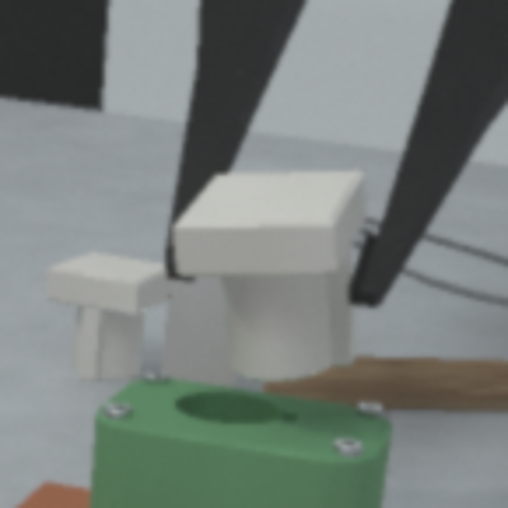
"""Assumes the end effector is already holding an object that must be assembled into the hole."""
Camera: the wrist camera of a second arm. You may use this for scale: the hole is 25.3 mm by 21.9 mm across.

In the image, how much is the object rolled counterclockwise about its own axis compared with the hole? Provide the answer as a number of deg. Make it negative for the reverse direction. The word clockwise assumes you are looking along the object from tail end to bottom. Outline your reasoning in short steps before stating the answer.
Across its bottom, its midline runs from (226, 359) to (342, 360)
Matched to the hole, that would run from (225, 360) to (343, 360)
So it's rolled about 1° clockwise
Final answer: -1
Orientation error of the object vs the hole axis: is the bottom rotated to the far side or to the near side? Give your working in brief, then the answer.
If it were straight, the object would be seen about 75° from end-on
It's seen about 67° from end-on
Its tail end leans 75 - 67 = 8° to the near side, so its bottom points to the far side
Final answer: Far side
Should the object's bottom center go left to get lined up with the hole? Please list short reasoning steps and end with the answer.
Bottom at (283, 360), hole at (228, 408)
Gap along the axis ≈ 12.6 mm
Pushed straight in, it lands at (277, 422)
Its miss has a component of 50.0 px right
Scale that way ≈ 5.02 px/mm
Offset = 50.0 / 5.02 = 10.0 mm
Final answer: Yes
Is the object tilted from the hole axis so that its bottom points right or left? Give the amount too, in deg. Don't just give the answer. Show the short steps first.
Bottom at (283, 360)
30 mm back along its center line: (271, 211)
If it were straight, that would be at (300, 206)
The difference has a component of 28.6 px left
At about 5.35 px/mm, that's 28.6 / 5.35 = 5.3 mm
Its tail end leans asin(5.3 / 30) = 10° that way, so its bottom points right
Final answer: Right, 10°
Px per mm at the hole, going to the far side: 1.4
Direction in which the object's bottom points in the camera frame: [0.12, 0.87, 0.47]
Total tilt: 13°
